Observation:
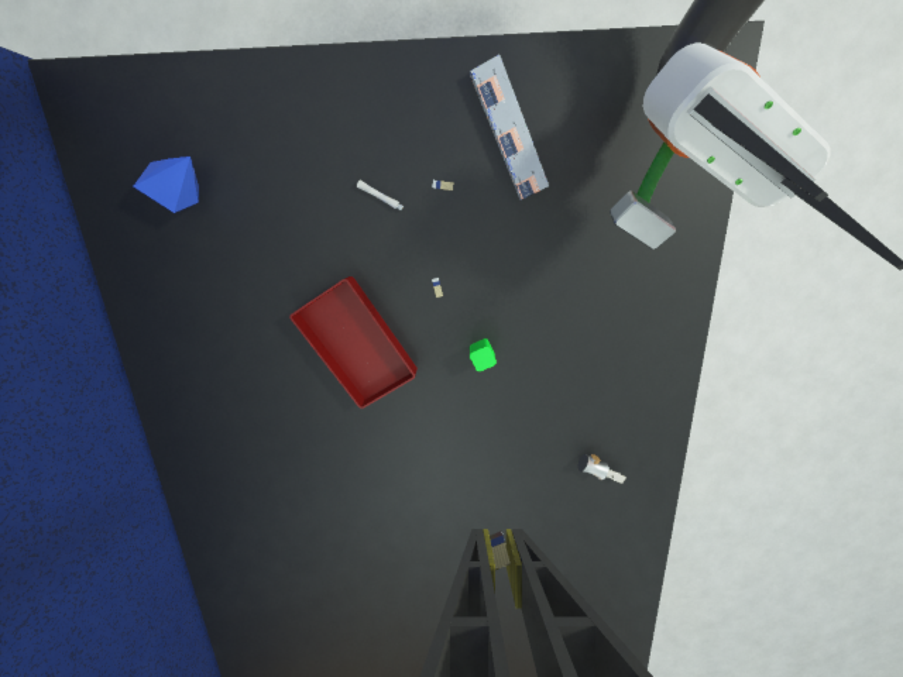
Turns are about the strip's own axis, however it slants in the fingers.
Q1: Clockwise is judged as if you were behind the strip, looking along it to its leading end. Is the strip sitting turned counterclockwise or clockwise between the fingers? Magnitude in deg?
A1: 21° counterclockwise
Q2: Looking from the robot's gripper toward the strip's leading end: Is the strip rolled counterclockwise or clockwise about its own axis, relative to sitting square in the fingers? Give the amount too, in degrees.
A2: 21° counterclockwise
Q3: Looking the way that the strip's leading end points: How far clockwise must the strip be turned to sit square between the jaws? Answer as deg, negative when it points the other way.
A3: 21
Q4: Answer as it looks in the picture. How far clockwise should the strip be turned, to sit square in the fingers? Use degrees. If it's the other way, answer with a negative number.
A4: 21
